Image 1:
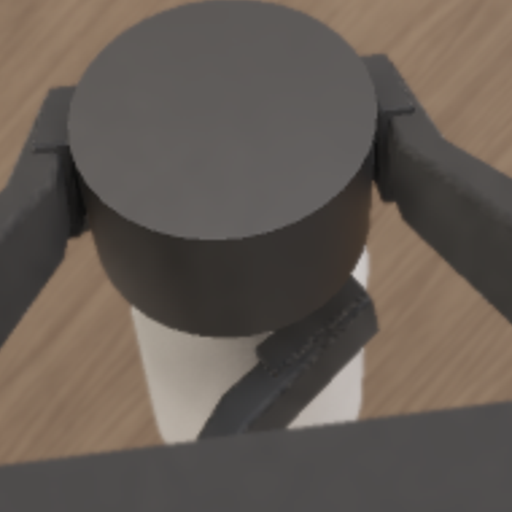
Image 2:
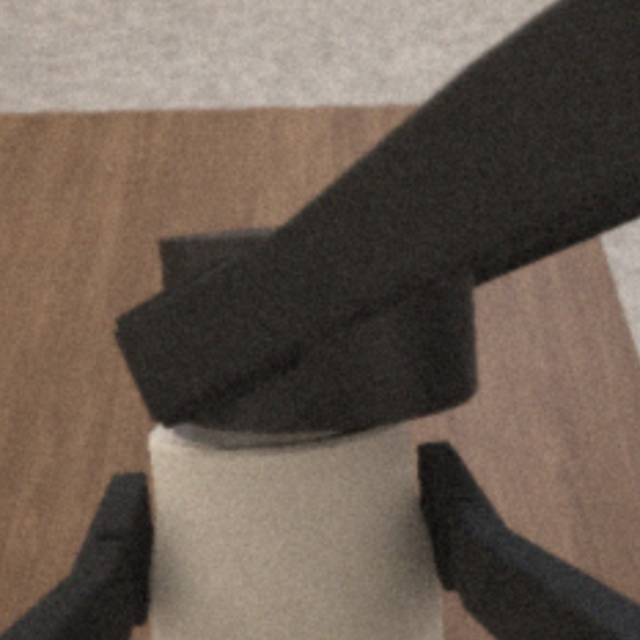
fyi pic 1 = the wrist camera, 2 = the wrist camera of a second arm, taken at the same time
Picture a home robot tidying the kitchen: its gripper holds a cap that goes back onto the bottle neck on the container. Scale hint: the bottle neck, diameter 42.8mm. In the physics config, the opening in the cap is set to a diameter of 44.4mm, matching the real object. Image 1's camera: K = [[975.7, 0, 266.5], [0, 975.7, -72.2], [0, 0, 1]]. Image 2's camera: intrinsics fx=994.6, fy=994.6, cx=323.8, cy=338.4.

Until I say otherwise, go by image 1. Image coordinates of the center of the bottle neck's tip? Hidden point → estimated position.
[239, 171]
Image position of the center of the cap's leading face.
[232, 206]
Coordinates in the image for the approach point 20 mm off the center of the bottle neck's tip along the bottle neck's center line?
[233, 98]
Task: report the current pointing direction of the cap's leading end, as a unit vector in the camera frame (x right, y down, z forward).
[0.03, 0.77, 0.63]
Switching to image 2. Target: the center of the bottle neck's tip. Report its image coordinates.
[278, 417]
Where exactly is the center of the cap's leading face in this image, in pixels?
[326, 397]
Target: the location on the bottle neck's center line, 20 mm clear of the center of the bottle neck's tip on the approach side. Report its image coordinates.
[266, 298]
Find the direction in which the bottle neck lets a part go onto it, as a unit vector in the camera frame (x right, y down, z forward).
[0.09, 0.99, 0.14]
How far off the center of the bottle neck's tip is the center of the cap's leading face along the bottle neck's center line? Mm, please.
4 mm
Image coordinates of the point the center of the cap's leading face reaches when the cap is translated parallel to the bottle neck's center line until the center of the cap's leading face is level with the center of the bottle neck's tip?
[328, 422]
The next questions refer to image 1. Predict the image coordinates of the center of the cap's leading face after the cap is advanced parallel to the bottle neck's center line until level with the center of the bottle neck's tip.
[233, 220]
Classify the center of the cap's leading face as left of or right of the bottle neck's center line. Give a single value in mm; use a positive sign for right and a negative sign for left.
-2
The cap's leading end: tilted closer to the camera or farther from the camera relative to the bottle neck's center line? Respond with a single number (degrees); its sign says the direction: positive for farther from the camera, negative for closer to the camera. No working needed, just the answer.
1
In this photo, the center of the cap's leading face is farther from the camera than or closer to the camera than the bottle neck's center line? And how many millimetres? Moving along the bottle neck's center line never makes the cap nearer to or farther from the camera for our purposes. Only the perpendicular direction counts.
11 mm closer
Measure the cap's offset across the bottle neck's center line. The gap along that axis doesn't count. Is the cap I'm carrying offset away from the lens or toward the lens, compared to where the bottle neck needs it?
It's offset toward the lens.
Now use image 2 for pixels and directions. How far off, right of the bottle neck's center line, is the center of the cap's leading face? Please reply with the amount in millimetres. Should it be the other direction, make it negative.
8
